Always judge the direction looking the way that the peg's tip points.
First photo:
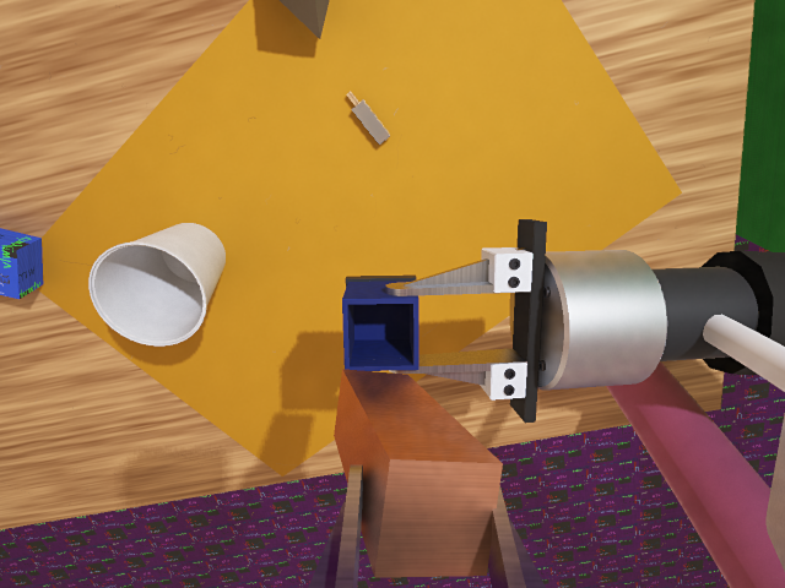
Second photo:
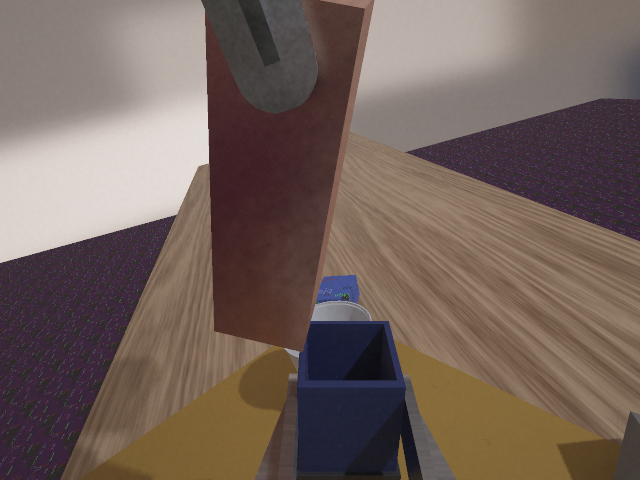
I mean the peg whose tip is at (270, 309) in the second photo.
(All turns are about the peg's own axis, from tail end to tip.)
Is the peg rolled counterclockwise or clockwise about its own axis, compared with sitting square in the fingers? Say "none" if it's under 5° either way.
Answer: clockwise

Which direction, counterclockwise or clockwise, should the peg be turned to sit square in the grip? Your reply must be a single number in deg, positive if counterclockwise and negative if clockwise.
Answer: +7
